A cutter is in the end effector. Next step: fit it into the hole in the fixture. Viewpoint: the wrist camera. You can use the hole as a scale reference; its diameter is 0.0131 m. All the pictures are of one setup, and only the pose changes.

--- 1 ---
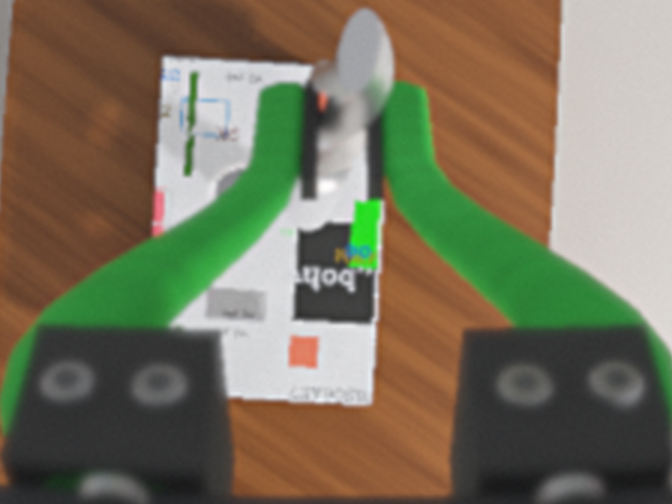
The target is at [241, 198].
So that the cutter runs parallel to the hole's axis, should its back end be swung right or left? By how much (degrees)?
left, 3 degrees

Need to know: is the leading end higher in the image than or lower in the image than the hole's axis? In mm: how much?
lower, 1 mm

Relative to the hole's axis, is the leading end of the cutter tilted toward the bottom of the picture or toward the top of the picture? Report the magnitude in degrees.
down, 11 degrees

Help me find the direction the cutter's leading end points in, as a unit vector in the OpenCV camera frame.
[-0.08, 0.25, 0.96]

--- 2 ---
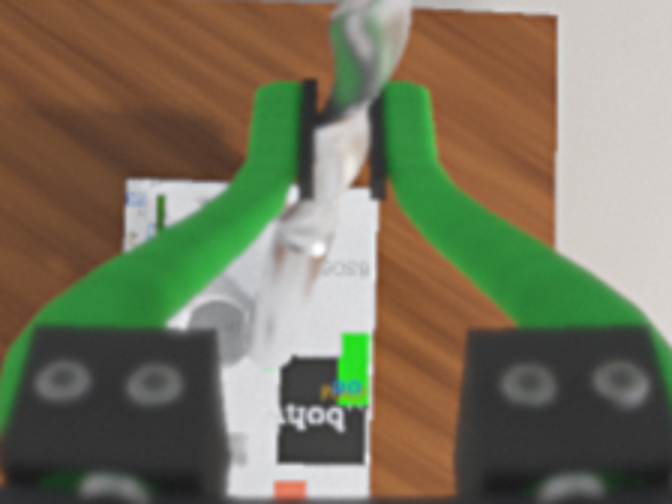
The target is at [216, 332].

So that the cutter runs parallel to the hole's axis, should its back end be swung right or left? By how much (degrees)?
left, 8 degrees

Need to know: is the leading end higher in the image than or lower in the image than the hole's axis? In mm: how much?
lower, 3 mm

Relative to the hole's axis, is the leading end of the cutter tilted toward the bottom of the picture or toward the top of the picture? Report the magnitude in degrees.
down, 28 degrees

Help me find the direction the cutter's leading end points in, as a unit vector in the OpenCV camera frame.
[-0.18, 0.58, 0.79]

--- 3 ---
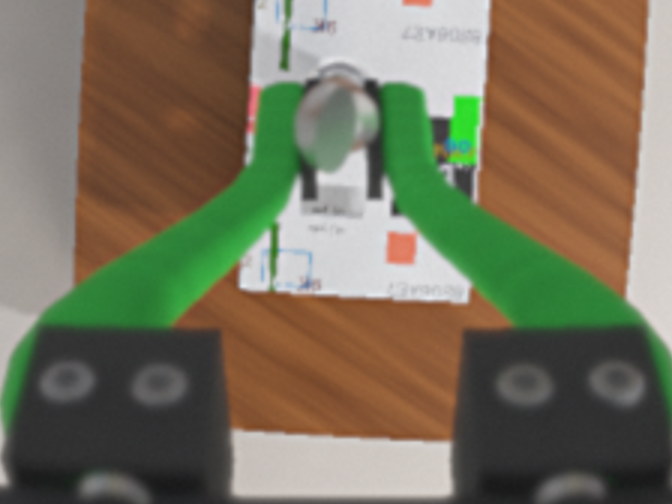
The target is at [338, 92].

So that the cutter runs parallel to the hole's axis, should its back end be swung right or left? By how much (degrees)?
0 degrees

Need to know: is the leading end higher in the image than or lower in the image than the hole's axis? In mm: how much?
0 mm

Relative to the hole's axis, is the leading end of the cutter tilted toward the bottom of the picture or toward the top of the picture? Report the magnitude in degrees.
0 degrees

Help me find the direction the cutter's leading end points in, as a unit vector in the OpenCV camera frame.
[0.00, -0.04, 1.00]

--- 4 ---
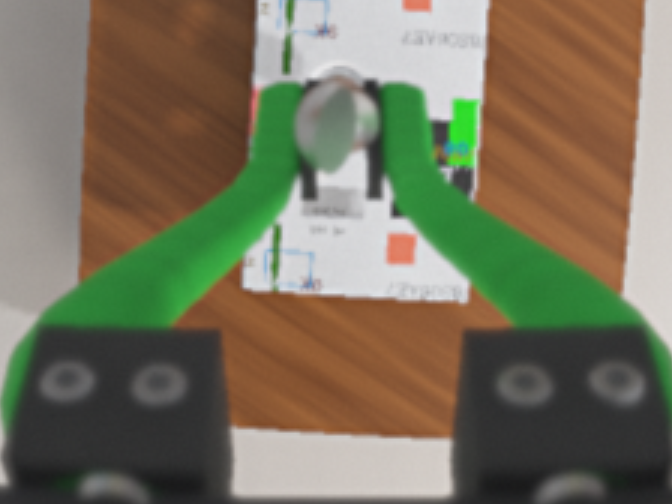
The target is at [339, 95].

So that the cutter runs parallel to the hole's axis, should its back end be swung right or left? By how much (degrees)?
0 degrees

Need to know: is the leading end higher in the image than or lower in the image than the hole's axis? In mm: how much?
higher, 1 mm

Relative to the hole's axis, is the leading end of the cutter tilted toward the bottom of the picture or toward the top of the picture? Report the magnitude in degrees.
0 degrees

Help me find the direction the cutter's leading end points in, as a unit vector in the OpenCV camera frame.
[0.00, -0.04, 1.00]

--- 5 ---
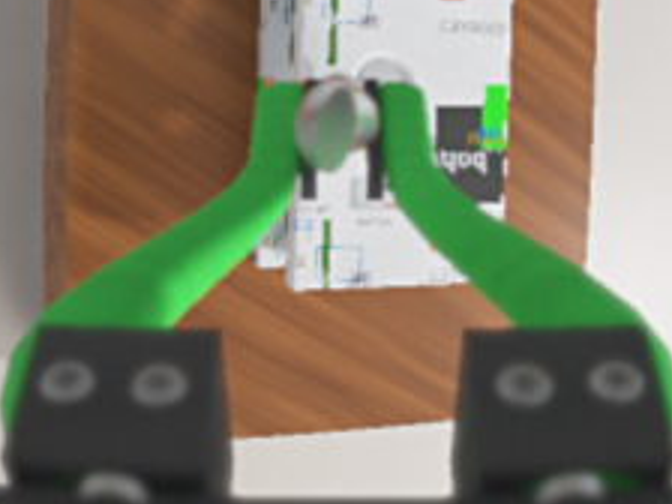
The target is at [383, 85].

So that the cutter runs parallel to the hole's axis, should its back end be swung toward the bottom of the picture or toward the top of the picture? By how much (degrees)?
up, 2 degrees

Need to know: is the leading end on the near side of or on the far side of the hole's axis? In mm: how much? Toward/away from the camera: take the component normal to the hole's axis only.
near side, 12 mm

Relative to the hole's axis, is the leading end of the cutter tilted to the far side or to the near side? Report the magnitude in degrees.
far side, 20 degrees

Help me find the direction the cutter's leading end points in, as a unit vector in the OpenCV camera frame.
[0.00, -0.04, 1.00]

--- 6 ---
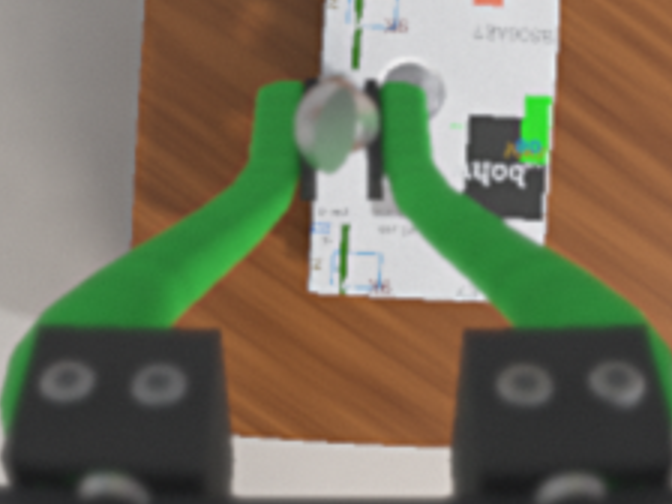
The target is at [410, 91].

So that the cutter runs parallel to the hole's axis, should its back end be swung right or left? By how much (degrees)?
0 degrees

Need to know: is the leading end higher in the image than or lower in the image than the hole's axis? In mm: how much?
0 mm

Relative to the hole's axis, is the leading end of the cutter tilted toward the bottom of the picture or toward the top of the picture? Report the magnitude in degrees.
up, 2 degrees

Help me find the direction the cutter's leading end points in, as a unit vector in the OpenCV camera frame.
[0.00, -0.04, 1.00]

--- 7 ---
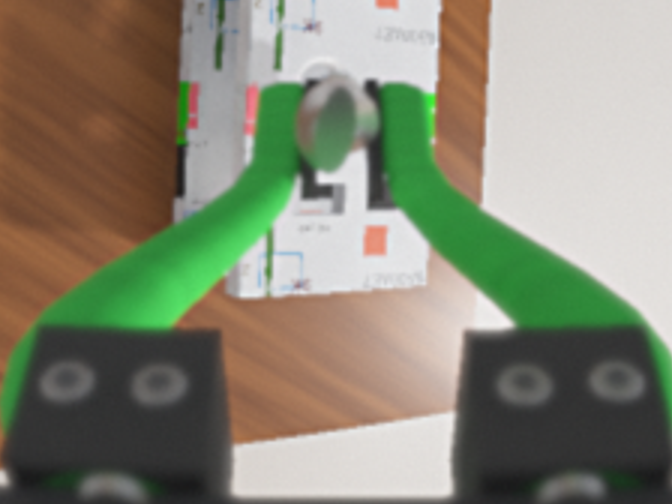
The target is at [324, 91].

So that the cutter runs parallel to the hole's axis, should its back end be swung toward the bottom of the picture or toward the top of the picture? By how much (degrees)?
up, 2 degrees

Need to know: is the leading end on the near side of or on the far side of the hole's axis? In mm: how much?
near side, 2 mm

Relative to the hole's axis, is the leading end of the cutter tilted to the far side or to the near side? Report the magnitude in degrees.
far side, 34 degrees

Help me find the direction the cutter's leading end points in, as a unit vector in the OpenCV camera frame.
[0.00, -0.04, 1.00]

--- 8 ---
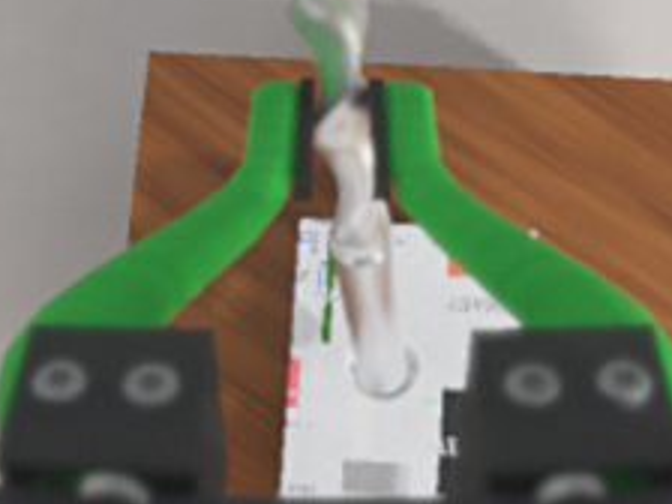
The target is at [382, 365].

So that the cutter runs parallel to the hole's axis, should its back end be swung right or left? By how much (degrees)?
right, 3 degrees

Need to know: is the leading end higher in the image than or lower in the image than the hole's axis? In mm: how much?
lower, 2 mm

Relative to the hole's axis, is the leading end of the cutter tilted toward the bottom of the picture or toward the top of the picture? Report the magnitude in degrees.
down, 25 degrees

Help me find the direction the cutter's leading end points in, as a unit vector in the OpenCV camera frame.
[0.10, 0.64, 0.76]
